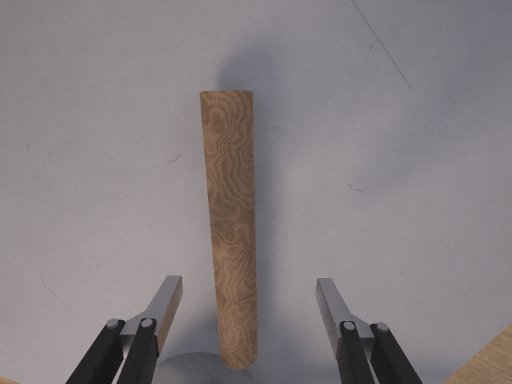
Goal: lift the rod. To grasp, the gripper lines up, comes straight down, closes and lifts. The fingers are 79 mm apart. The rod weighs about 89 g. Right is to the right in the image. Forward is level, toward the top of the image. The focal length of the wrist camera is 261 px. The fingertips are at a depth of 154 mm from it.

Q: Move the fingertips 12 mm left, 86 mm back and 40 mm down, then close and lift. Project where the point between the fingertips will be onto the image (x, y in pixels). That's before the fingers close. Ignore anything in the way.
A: (236, 340)

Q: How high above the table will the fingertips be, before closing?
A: 9 mm

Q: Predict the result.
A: It's held firmly, and lifts cleanly.

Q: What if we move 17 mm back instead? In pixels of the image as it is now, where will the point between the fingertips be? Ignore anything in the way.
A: (249, 309)

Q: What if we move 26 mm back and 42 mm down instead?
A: (250, 278)
